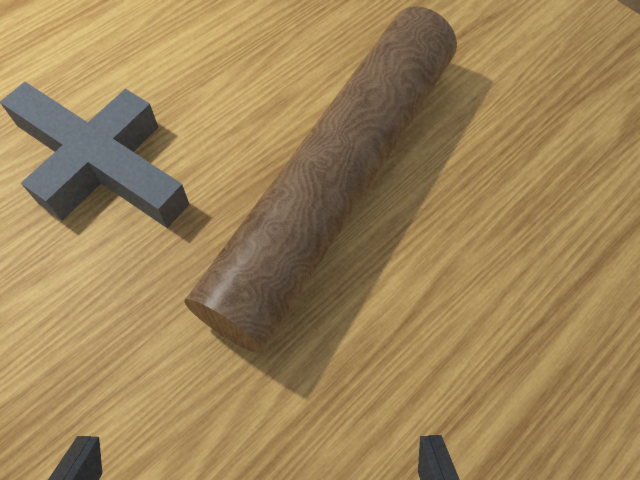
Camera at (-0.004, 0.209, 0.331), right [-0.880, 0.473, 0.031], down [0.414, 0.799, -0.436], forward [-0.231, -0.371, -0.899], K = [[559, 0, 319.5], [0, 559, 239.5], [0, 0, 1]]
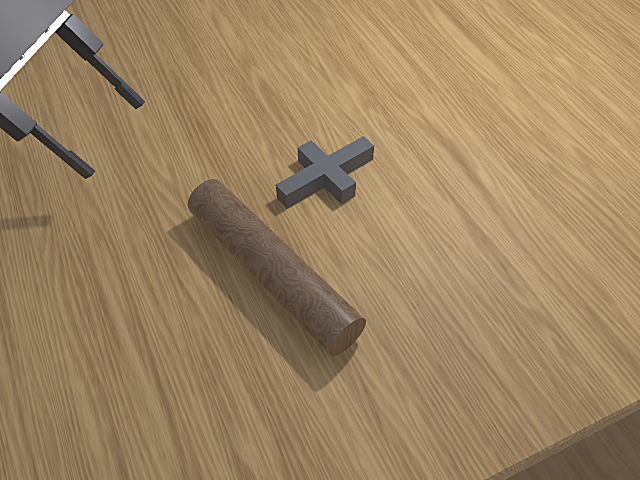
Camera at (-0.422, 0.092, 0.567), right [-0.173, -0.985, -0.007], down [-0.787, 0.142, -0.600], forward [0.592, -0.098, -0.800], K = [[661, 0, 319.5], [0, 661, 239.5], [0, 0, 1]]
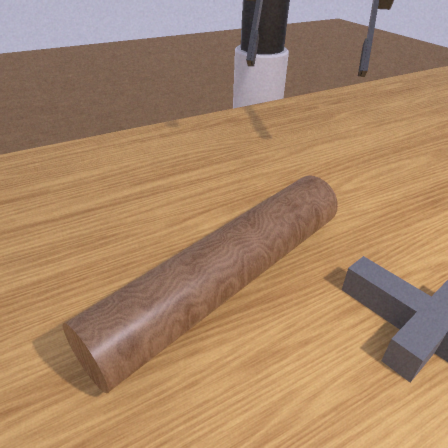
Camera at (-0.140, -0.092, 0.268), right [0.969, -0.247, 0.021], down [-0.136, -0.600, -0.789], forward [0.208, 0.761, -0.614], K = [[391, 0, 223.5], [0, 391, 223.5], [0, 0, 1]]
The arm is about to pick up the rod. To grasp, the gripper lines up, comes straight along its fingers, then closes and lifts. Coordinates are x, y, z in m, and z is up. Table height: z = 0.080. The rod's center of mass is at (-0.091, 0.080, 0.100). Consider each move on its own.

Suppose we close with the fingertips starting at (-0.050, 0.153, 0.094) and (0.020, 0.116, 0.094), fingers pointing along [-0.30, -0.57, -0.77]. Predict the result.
It slips out as the fingers close.

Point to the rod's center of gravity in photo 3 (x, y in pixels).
(226, 260)

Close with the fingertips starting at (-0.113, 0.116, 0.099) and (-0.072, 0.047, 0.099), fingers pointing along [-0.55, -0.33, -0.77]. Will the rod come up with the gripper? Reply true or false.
true

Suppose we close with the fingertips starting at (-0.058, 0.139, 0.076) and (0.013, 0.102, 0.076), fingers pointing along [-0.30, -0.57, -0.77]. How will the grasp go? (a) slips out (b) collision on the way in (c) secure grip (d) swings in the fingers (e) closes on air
b

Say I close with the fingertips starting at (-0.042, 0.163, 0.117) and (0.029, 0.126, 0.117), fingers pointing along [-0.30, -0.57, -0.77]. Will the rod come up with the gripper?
No

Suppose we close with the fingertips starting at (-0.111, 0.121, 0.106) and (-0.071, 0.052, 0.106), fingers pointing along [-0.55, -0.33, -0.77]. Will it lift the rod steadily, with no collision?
Yes.

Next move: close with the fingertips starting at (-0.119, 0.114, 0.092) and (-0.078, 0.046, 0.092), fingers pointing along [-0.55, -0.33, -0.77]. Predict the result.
It's held firmly, and lifts cleanly.

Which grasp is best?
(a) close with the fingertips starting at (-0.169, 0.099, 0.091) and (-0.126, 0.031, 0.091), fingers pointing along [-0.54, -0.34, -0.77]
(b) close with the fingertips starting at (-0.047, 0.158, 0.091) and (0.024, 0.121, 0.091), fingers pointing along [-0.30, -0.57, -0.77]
(a)

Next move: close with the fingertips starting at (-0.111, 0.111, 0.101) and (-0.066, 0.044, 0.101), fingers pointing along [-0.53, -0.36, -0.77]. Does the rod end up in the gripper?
Yes.

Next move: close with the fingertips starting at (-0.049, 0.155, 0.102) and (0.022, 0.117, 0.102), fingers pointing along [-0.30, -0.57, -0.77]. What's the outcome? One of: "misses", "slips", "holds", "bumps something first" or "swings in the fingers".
slips

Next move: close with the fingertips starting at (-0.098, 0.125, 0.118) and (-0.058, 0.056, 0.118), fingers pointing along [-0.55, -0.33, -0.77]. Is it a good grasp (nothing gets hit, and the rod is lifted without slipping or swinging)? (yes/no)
no

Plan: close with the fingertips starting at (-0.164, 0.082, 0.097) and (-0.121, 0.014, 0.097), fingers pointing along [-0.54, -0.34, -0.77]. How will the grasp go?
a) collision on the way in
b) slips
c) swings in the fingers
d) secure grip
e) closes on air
d
